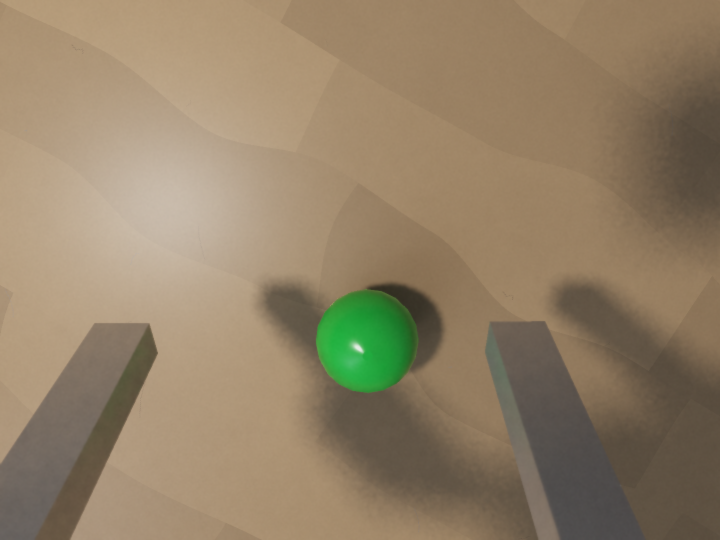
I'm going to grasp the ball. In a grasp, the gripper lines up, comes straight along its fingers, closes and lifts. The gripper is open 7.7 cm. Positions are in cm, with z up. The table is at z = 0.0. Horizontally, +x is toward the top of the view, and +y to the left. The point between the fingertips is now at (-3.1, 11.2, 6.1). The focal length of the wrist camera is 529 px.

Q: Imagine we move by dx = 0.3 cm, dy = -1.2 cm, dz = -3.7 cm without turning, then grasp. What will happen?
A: It slips out as the fingers close.
